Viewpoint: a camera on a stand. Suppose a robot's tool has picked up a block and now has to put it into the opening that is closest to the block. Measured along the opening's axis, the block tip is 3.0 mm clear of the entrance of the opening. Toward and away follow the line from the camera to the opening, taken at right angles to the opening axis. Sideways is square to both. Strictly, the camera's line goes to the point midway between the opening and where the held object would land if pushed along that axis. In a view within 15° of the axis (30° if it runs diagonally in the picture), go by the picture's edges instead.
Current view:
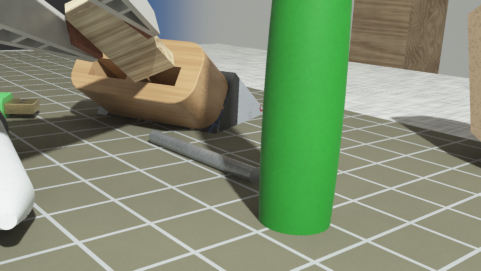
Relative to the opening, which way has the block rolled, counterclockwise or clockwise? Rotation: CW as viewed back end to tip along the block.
counterclockwise
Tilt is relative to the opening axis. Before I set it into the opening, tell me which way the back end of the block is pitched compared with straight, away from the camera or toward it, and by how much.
Away from the camera by 2.0°
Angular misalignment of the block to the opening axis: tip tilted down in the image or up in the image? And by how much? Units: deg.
down, 0.4°
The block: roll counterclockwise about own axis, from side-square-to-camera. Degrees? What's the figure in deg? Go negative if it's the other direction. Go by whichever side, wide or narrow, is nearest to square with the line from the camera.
-28.7
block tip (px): (154, 68)
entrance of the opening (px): (157, 74)
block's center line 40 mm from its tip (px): (94, 7)
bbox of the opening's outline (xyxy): [133, 62, 181, 86]
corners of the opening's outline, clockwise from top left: (140, 62), (181, 67), (174, 86), (133, 80)
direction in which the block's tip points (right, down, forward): [0.35, 0.39, 0.85]
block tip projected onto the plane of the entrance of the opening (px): (157, 71)
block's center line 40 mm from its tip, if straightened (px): (95, 10)
